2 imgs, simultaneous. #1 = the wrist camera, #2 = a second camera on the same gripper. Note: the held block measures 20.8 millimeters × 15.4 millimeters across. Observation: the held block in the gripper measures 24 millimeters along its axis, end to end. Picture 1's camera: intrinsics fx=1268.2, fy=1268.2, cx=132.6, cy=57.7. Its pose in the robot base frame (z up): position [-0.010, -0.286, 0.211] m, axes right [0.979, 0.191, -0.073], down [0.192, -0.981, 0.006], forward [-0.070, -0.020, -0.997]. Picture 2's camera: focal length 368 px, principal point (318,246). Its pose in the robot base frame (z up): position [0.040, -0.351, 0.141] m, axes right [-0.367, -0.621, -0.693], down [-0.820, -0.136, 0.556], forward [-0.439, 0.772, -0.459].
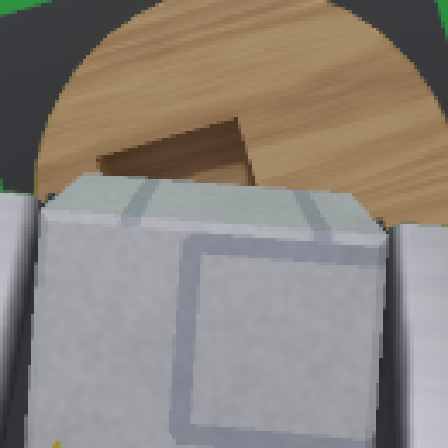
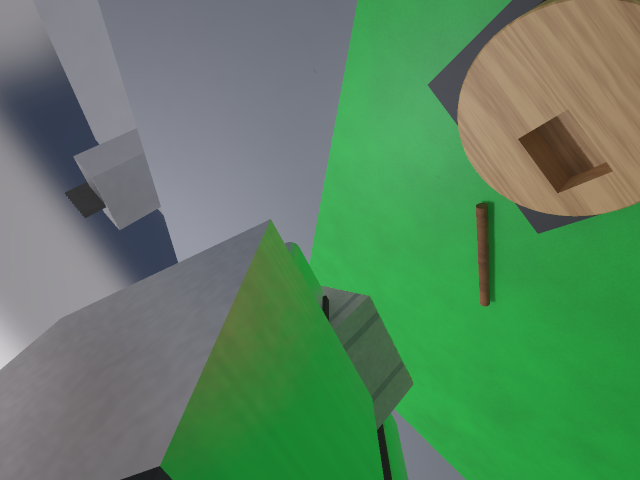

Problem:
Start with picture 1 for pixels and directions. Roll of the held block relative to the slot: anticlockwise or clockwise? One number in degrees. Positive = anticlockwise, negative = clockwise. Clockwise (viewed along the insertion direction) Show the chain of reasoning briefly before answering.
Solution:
Across its leading end, its midline runs from (85,270) to (335,290)
Matched to the slot, that would run from (90,313) to (330,246)
So it's rolled about 20° clockwise
Answer: -20

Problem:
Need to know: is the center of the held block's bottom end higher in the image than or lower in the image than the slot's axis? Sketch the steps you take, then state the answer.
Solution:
Leading end at (209,280), slot at (181,190)
Gap along the axis ≈ 86.8 mm
Pushed straight in, it lands at (217,173)
Its miss has a component of 17.5 px toward the top of the picture
Scale that way ≈ 6.79 px/mm
Offset = 17.5 / 6.79 = 2.6 mm
Answer: Higher
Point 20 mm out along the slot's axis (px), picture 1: (176,207)
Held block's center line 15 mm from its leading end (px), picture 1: (206,319)
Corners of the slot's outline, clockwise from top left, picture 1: (95,157), (237,117), (267,223), (126,263)
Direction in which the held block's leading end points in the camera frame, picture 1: [0.07, 0.00, 1.00]
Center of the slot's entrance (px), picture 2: (562,154)
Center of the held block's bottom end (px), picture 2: (365,330)
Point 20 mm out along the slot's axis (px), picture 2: (534,186)
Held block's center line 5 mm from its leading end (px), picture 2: (348,348)
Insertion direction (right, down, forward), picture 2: [0.69, -0.56, 0.46]
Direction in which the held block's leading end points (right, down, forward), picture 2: [0.70, -0.56, 0.45]
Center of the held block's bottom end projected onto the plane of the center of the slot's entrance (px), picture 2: (548,140)

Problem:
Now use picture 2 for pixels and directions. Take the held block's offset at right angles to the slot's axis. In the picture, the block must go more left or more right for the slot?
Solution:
More right

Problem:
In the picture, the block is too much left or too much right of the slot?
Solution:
Too much left
